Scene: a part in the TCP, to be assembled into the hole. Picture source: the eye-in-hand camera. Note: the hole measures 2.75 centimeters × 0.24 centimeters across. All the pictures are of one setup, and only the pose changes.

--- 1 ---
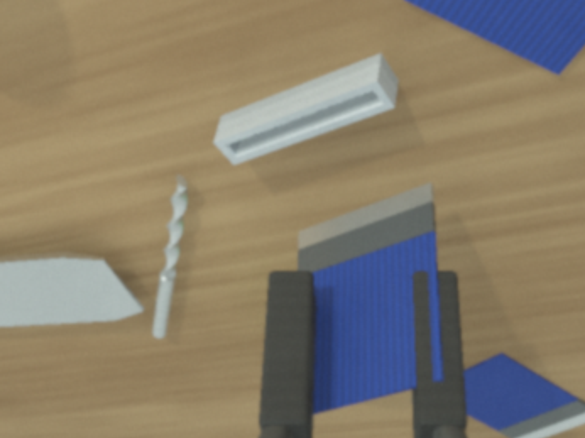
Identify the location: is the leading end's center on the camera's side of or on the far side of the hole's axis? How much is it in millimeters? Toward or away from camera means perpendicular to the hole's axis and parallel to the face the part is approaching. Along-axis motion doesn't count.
15.4 mm to the far side
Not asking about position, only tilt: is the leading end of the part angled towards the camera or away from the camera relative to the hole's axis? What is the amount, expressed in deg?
1° towards
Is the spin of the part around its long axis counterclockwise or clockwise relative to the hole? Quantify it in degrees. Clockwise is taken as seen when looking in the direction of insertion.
0°
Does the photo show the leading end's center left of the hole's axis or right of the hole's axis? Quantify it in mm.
12.6 mm right
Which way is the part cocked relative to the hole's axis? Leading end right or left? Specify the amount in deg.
6° left

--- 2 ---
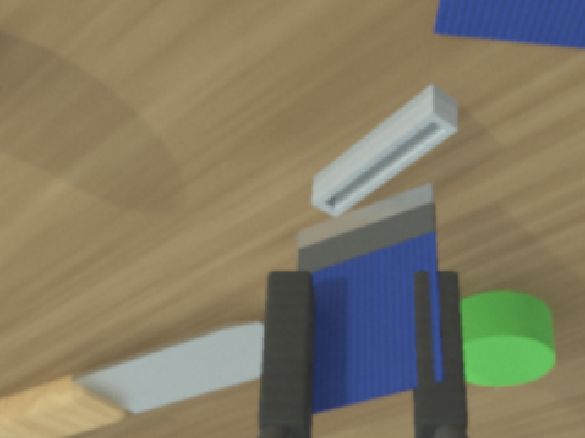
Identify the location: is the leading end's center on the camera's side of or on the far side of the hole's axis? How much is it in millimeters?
6.8 mm to the far side
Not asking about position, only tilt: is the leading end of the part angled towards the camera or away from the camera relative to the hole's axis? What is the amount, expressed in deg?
1° away
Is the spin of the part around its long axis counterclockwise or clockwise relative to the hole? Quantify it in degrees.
20° clockwise
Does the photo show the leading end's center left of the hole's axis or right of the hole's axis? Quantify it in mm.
2.5 mm left
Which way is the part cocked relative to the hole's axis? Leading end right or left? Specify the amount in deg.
2° left
